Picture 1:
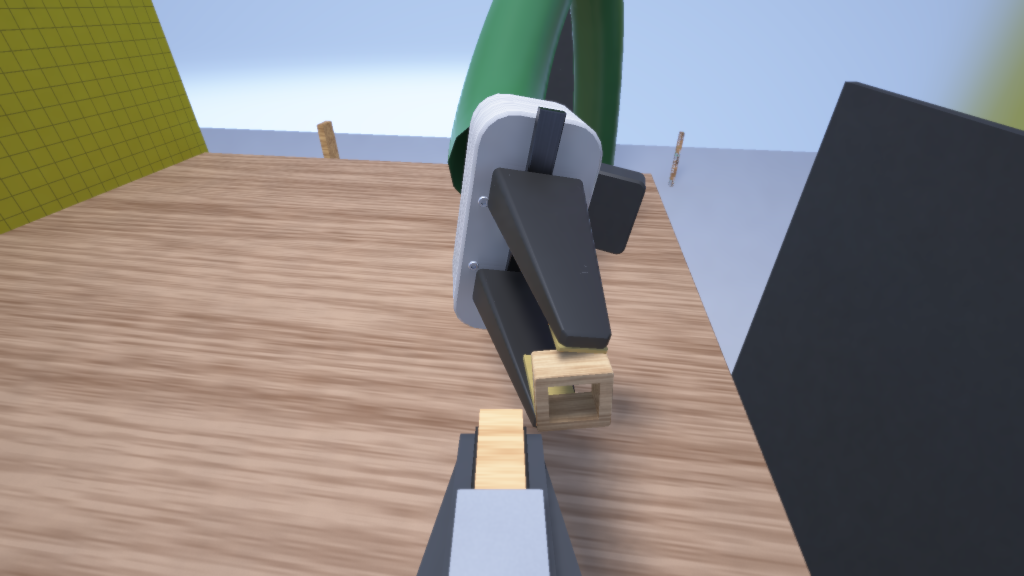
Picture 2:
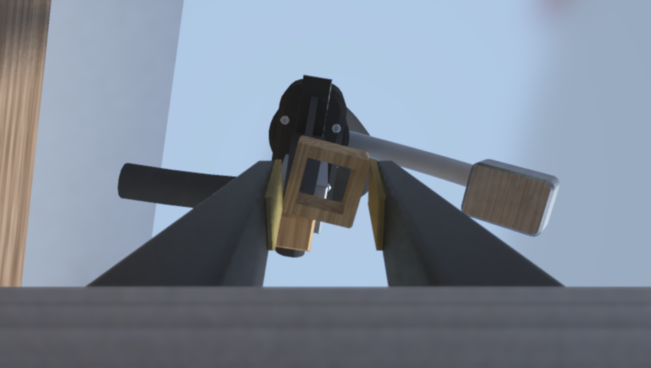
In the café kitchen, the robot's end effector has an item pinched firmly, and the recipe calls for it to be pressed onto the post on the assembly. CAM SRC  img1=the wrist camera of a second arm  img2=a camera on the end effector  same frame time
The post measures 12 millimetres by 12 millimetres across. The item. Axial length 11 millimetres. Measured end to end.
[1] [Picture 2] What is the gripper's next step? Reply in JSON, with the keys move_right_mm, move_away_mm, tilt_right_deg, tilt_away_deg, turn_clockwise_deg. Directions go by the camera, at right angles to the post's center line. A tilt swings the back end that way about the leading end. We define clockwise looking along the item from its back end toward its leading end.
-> {"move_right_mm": -8.2, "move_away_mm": 20.3, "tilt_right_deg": 0, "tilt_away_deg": -1, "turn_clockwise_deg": -5}

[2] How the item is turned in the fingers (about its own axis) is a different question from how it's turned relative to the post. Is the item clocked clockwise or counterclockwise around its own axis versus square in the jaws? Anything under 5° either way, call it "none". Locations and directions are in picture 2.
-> Clockwise

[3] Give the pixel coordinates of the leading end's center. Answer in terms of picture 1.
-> [574, 403]

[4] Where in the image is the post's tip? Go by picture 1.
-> [501, 421]

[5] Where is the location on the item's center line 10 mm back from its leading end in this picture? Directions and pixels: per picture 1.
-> [568, 379]

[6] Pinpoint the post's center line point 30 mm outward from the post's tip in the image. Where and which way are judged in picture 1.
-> [501, 353]

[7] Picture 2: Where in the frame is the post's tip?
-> [294, 233]

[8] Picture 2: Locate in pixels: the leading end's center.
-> [325, 176]

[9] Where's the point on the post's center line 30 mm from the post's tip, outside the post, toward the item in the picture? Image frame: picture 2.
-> [288, 273]

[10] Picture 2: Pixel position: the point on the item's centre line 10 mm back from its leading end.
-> [325, 185]

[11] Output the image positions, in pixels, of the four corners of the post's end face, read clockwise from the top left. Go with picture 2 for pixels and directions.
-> [281, 216], [312, 221], [307, 250], [276, 245]

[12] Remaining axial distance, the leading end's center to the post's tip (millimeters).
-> 0.5 mm

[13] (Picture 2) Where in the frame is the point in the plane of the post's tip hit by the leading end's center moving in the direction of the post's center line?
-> [325, 175]

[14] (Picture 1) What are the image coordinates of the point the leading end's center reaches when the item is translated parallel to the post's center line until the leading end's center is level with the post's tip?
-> [574, 404]
